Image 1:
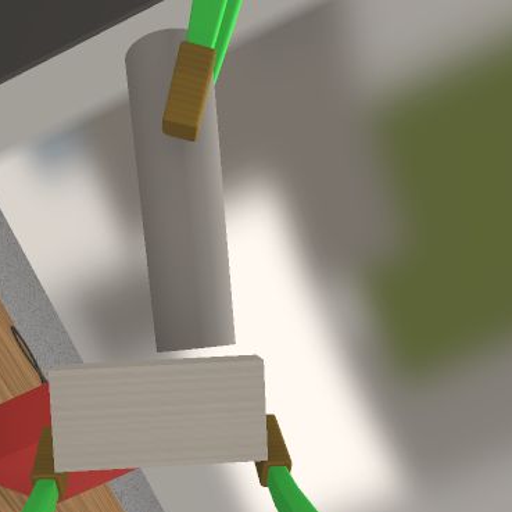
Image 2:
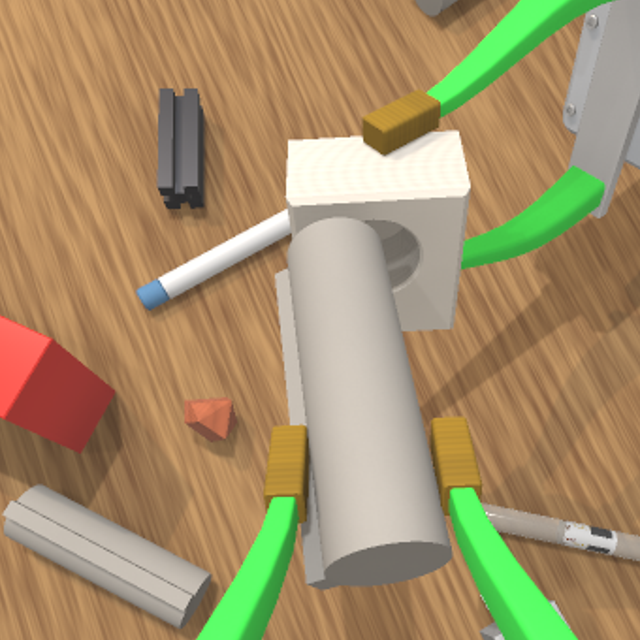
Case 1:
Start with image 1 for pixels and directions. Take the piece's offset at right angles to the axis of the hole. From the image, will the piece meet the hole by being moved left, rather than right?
Yes
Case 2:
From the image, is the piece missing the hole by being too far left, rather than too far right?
No
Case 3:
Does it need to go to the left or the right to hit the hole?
left
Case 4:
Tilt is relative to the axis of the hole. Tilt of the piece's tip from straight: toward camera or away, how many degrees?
Away, 6°
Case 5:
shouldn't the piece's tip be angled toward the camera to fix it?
yes
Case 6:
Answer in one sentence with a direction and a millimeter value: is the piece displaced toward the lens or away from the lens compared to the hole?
It is displaced 11.3 mm away from the lens.
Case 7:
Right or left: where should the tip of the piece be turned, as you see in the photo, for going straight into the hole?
left
